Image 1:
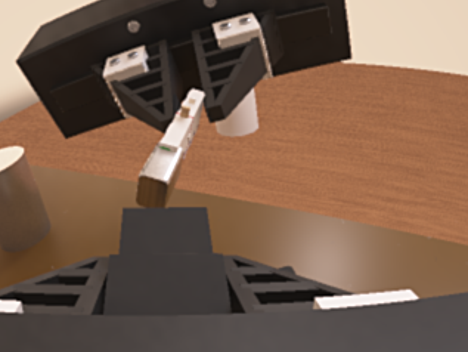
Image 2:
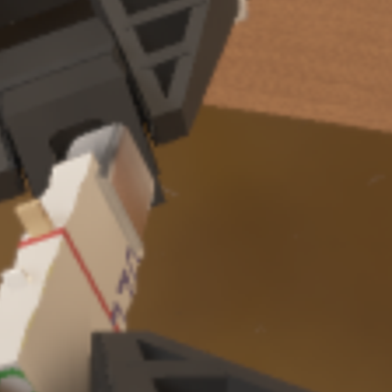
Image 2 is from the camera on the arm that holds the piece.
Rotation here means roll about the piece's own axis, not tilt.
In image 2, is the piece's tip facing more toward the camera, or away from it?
away
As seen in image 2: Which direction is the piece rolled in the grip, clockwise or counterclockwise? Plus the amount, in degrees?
28° counterclockwise
